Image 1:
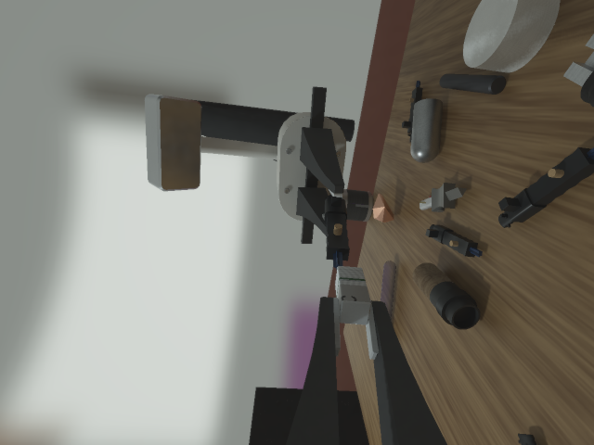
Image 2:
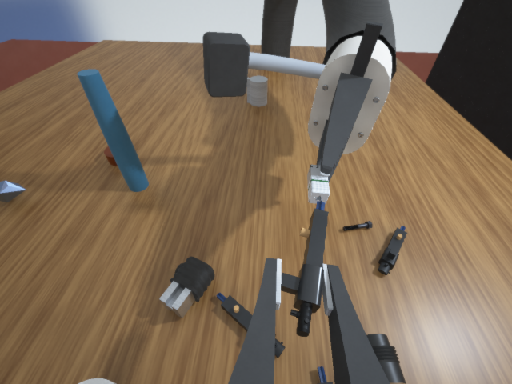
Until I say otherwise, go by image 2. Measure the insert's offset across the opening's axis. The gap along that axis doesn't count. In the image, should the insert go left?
Yes

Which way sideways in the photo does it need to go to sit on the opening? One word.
left

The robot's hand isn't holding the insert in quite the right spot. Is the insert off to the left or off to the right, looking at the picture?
It's off to the right.

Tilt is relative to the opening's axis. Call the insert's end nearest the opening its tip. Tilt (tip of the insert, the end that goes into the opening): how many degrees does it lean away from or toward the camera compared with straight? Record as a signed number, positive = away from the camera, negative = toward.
3°

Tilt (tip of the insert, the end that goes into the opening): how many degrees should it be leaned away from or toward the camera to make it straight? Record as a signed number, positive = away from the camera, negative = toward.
-3°

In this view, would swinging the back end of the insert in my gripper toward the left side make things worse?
Yes

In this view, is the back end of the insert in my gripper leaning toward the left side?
Yes

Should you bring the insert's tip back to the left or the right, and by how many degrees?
The left, 10°

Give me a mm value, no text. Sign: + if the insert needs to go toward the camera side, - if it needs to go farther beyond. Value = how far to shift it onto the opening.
-3.9
